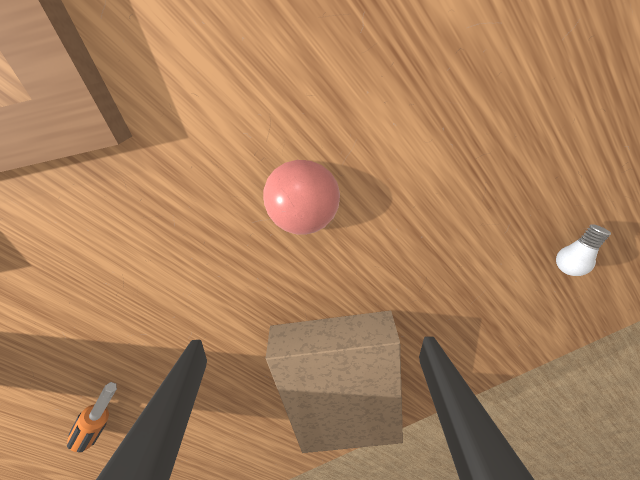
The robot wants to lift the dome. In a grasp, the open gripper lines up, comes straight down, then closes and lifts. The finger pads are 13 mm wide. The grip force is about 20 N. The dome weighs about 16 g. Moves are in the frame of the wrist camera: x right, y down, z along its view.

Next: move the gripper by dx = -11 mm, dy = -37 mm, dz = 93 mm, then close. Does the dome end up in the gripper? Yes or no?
No

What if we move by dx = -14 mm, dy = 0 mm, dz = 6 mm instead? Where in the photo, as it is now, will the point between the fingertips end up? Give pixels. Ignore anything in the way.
[273, 342]

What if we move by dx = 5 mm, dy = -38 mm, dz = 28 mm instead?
[327, 234]
